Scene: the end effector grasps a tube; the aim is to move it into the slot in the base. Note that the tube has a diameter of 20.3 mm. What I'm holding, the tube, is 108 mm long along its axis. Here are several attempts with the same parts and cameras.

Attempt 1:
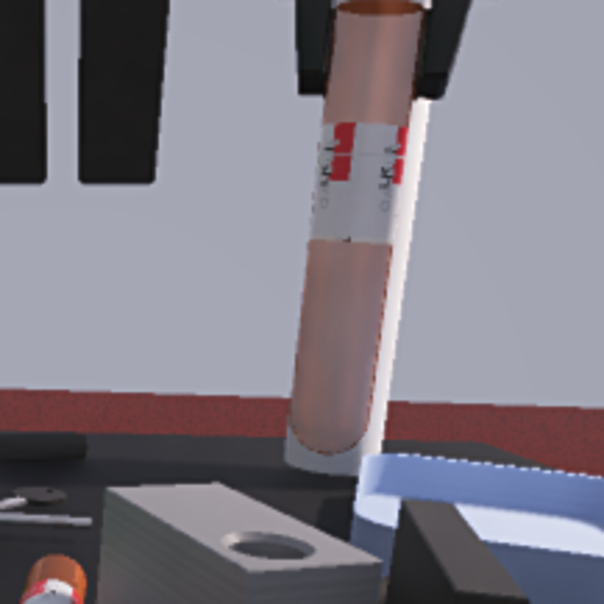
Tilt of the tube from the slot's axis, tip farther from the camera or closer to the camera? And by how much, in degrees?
0°
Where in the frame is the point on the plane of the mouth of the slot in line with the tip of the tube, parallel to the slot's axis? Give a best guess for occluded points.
(313, 545)

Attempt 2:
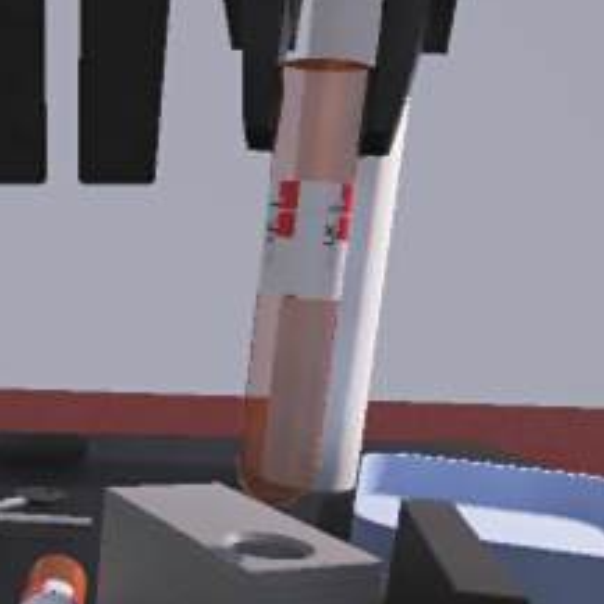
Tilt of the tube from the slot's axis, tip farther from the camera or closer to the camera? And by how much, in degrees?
0°
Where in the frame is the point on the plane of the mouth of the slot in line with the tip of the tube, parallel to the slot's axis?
(268, 545)

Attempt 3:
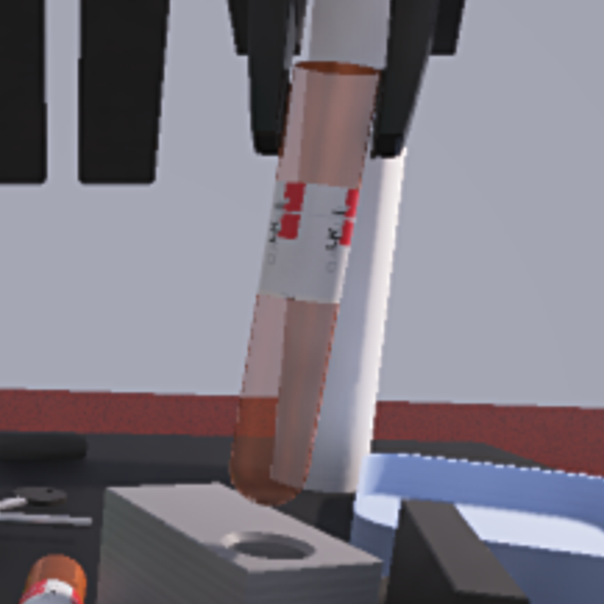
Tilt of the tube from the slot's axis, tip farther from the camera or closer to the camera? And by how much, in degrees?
0°
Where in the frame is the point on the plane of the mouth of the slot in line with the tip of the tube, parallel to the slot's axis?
(258, 543)

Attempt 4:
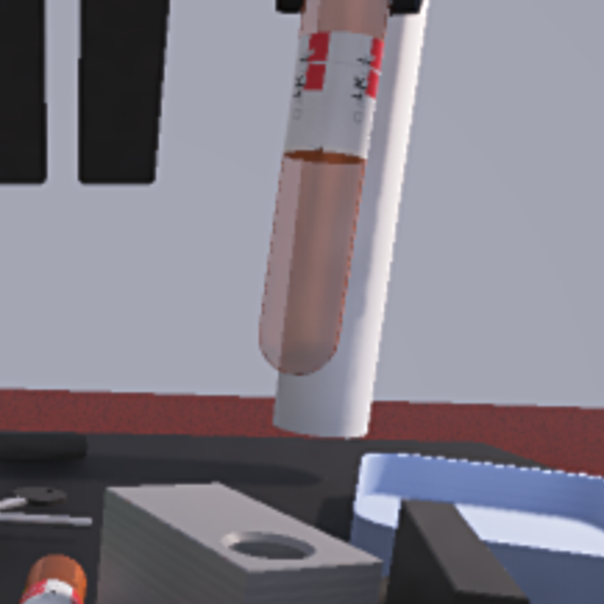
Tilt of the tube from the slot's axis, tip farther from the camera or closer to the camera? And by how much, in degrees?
closer, 4°
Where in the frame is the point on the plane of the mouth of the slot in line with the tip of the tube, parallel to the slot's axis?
(273, 541)

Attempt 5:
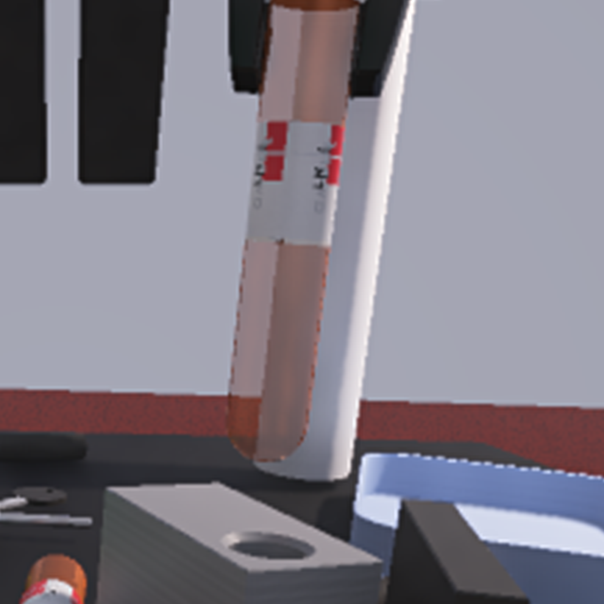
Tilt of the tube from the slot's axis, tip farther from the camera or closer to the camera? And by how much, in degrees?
0°
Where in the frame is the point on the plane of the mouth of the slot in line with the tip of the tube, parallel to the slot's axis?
(252, 549)

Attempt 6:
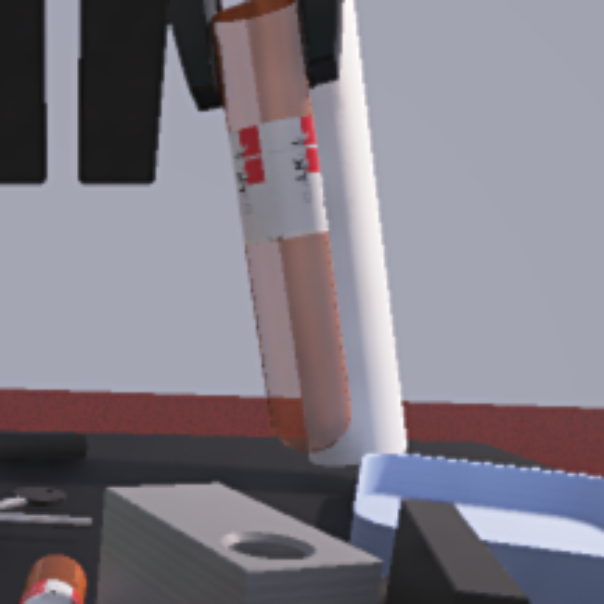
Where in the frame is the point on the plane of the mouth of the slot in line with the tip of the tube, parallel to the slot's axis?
(302, 549)

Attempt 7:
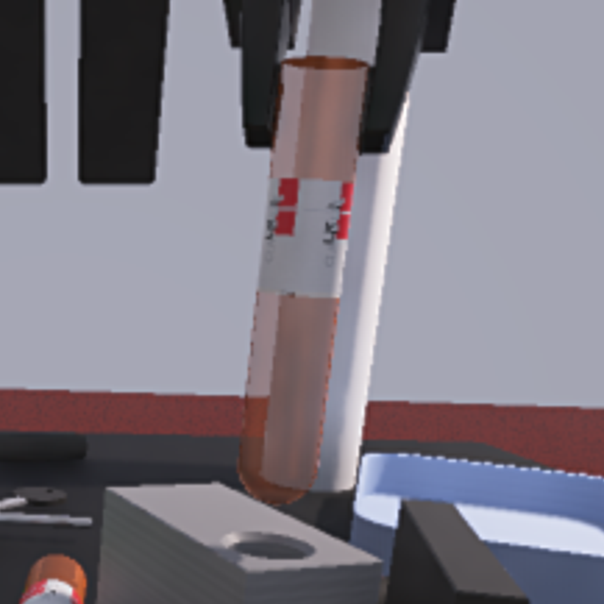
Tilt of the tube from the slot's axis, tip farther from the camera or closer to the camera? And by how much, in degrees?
0°
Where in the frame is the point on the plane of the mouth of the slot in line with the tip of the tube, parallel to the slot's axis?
(268, 545)

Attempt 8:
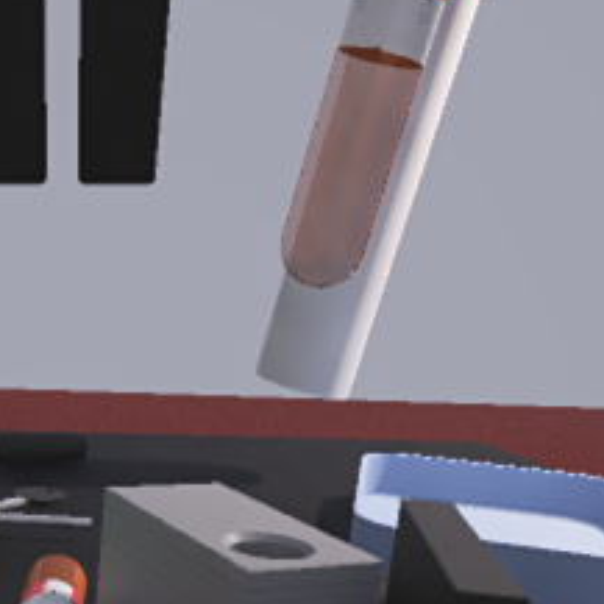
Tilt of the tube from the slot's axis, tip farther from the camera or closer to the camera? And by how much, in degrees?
farther, 1°
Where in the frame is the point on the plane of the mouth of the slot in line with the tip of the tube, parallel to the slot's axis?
(278, 547)
